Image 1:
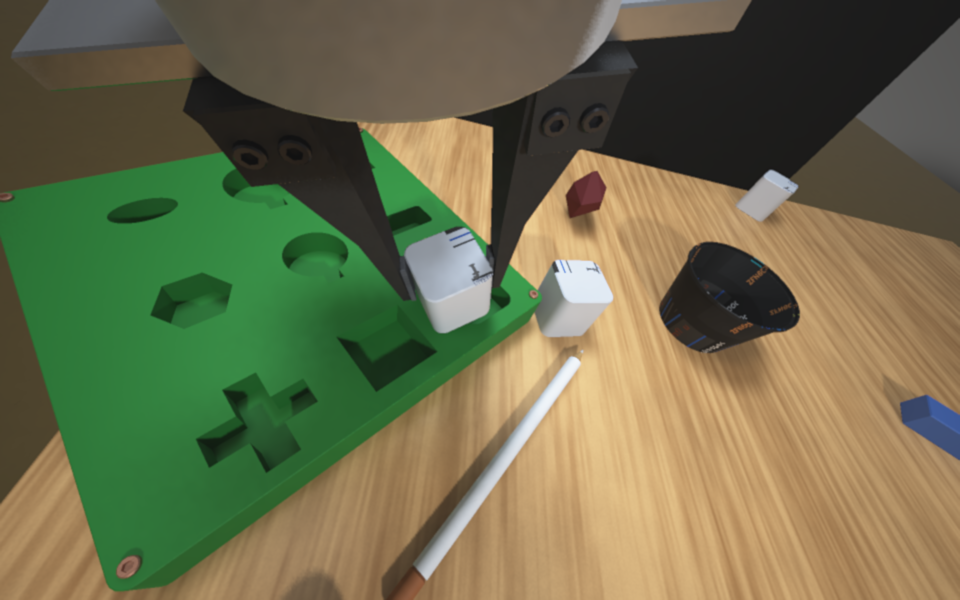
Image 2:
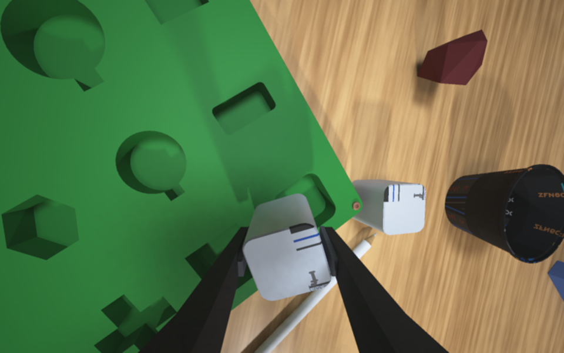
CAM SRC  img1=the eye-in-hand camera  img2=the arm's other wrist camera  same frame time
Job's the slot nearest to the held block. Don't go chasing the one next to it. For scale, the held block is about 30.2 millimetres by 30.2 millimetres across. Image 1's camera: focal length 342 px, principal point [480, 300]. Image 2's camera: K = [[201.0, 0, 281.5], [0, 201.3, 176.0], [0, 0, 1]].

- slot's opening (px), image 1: [475, 293]
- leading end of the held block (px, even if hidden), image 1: [453, 299]
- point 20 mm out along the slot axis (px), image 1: [483, 268]
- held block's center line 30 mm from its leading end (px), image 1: [448, 269]
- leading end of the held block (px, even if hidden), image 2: [286, 222]
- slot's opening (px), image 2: [306, 206]
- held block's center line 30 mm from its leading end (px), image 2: [287, 255]
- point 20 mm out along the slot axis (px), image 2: [320, 214]
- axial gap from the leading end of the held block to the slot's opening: 5 mm
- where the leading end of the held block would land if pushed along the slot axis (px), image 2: [283, 220]
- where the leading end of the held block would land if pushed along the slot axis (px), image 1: [451, 305]
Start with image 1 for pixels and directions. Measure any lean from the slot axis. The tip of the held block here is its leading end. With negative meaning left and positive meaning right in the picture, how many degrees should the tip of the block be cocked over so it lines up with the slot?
-9°
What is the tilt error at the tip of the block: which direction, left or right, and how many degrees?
Right, 9°
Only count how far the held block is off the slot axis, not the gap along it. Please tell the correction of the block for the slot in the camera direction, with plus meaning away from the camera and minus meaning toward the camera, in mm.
+12 mm
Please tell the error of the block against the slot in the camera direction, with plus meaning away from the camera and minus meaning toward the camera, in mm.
-12 mm
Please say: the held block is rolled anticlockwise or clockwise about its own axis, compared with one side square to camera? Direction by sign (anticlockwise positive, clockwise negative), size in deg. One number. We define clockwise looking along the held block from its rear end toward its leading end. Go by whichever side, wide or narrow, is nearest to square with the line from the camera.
18
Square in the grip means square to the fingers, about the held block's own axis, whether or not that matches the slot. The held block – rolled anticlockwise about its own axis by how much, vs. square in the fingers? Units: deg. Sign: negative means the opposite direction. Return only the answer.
17
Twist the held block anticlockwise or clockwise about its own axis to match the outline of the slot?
anticlockwise
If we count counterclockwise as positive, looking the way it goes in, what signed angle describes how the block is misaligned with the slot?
-14°
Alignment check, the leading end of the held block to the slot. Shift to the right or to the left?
right
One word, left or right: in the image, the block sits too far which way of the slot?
left
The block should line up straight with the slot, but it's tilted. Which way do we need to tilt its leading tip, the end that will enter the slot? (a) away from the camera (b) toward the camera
b
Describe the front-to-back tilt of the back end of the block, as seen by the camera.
Leaning toward the camera
